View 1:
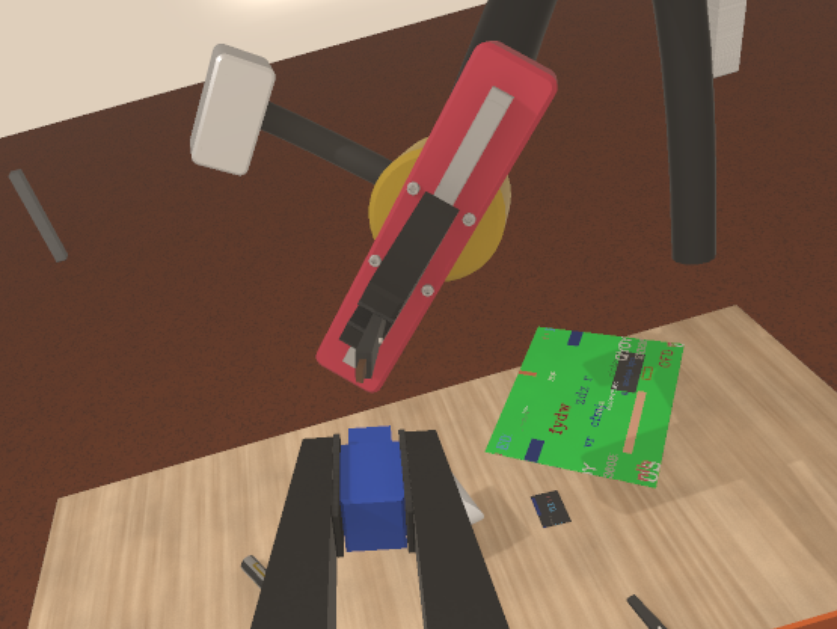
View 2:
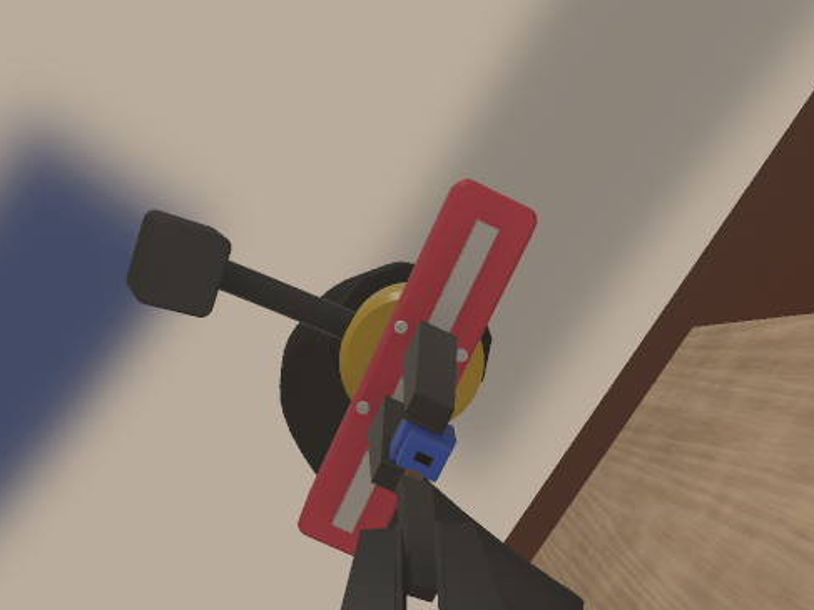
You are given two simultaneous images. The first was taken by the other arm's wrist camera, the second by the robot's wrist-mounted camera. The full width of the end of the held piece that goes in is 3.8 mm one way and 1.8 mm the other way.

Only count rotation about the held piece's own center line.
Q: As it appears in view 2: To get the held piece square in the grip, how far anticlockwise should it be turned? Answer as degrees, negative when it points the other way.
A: 26
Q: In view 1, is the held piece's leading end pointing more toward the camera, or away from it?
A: Toward
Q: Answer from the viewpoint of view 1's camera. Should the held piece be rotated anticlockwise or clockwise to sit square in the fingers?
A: Clockwise
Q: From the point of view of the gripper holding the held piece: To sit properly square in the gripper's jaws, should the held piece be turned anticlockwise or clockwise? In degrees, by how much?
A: 26° anticlockwise
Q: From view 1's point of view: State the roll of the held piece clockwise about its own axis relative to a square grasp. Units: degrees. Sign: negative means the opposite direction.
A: -26
